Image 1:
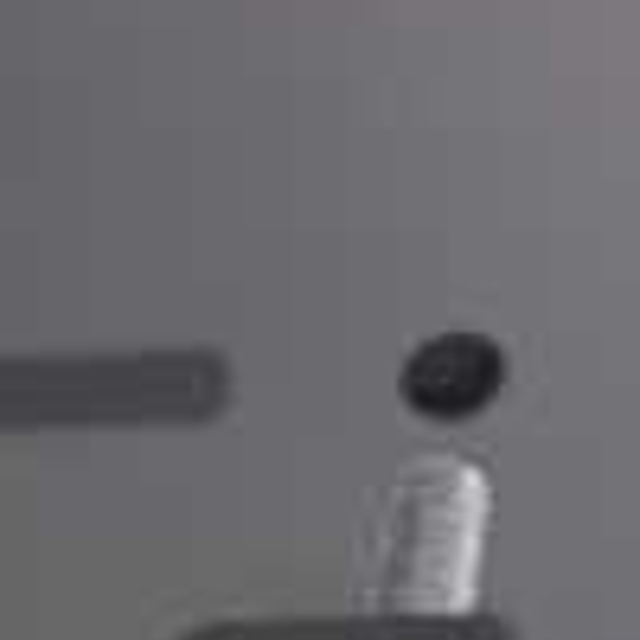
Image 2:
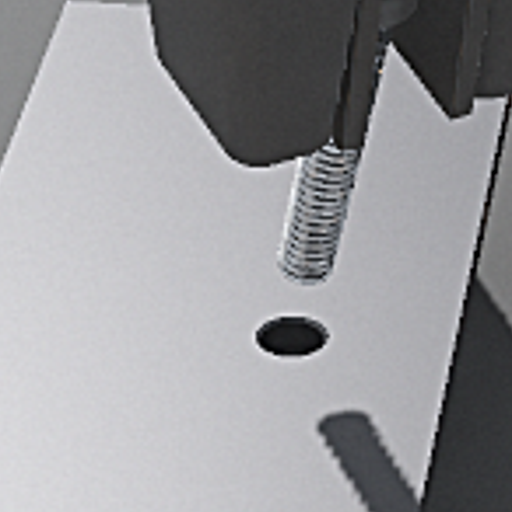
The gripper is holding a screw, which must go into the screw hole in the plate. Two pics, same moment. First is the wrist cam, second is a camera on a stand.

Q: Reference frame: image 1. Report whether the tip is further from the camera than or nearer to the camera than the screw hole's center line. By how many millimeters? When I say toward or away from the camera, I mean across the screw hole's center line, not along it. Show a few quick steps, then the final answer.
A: Image 1: tip at (440, 493), screw hole at (451, 380)
Image 2: tip at (305, 264), screw hole at (292, 336)
Let g be the gap along the axis, d the offset away from image 1's camera, and s the offset to the right in image 1
s ≈ -2.4 mm
In image 1 it looks 3.9 mm out along the axis: 0.64 g + 0.77 d + 0.01 s = 3.9
In image 2 it looks 1.1 mm across the axis (right is positive): 0.69 d - 0.73 s = 1.1
Solving: g = 7.3 mm, d = -0.9 mm
Answer: nearer, 0.9 mm
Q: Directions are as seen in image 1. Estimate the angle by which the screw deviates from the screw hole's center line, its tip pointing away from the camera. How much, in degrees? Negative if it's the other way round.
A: 8
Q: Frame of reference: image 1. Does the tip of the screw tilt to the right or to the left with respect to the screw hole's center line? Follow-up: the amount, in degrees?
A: right, 20 degrees
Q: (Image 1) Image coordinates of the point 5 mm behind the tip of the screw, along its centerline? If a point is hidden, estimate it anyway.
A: (427, 570)
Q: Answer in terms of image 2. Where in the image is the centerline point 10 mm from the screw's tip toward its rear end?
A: (326, 170)
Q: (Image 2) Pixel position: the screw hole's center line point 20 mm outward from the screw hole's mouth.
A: (283, 82)
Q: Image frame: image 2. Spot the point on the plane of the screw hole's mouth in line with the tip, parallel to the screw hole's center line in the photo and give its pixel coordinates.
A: (308, 355)
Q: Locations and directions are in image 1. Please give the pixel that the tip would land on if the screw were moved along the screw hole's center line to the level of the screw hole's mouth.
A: (392, 388)
